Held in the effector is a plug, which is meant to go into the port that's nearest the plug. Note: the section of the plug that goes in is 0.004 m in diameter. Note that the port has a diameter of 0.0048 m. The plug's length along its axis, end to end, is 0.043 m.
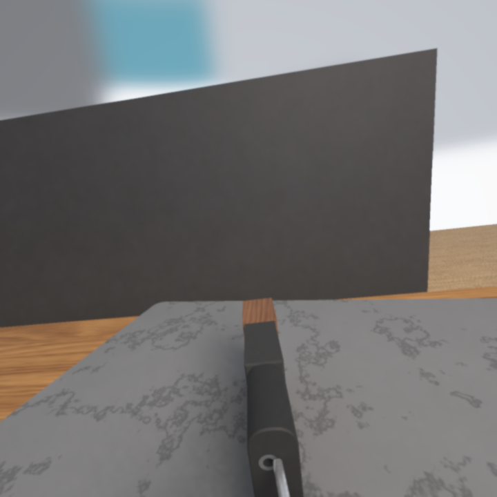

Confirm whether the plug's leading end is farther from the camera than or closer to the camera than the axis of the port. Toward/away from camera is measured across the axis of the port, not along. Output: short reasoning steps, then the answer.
Tip at [277, 461], port at [268, 462]
Gap along the axis ≈ 0.3 mm
Pushed straight in, it lands at [277, 460]
Its miss has a component of 1.5 px closer to the camera
Scale that way ≈ 1.89 px/mm
Offset = 1.5 / 1.89 = 0.8 mm
=> closer
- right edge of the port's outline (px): [274, 462]
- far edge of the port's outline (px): [269, 467]
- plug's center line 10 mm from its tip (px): [282, 489]
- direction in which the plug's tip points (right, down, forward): [-0.10, -0.20, 0.98]
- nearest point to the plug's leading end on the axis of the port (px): [268, 463]
